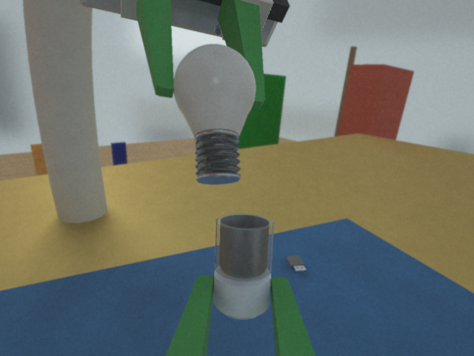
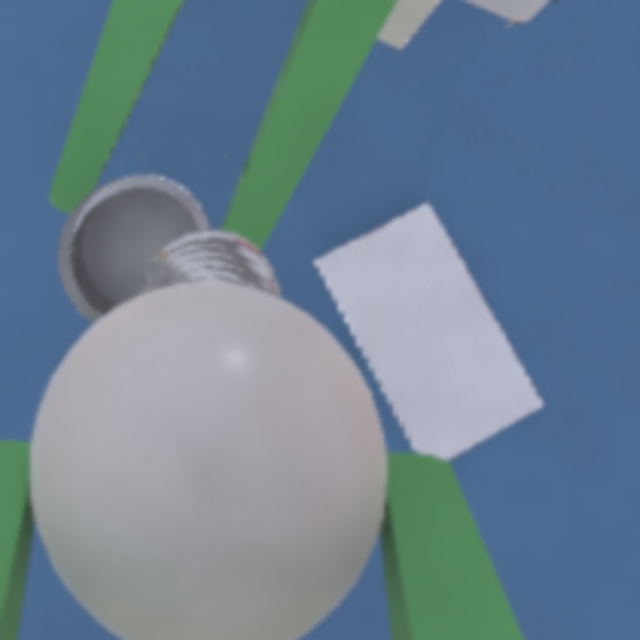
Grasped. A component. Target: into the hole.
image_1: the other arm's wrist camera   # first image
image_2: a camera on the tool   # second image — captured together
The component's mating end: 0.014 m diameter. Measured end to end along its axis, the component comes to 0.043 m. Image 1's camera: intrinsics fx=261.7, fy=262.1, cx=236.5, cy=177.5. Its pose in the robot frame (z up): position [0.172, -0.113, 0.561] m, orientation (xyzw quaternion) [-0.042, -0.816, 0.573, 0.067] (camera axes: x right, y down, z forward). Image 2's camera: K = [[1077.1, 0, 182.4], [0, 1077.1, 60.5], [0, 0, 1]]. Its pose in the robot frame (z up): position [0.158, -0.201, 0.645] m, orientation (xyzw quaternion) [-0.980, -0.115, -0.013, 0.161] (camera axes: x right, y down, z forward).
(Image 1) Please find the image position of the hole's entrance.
(244, 221)
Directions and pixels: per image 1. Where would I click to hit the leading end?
(218, 180)
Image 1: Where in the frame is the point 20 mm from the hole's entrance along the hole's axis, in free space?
(247, 156)
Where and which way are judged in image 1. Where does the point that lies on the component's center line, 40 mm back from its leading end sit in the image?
(214, 62)
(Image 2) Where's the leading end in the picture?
(211, 290)
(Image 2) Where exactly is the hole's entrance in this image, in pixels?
(136, 256)
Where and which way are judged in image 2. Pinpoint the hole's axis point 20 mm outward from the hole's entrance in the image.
(127, 274)
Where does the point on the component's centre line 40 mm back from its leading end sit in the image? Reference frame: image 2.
(206, 546)
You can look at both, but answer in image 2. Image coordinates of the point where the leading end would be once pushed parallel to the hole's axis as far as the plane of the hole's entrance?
(208, 277)
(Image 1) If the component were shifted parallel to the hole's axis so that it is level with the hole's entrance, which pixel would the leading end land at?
(217, 220)
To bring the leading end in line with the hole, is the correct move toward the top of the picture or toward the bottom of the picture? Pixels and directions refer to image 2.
up
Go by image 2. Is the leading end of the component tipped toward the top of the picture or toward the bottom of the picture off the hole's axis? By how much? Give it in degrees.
up, 18.1°
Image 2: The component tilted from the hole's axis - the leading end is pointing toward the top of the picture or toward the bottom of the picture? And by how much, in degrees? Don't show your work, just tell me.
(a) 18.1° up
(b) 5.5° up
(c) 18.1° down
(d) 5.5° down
a
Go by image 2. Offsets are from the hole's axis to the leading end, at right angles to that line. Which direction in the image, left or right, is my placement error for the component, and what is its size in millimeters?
Right, 8 mm
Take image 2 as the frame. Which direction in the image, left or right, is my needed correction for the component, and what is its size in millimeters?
Left, 8 mm
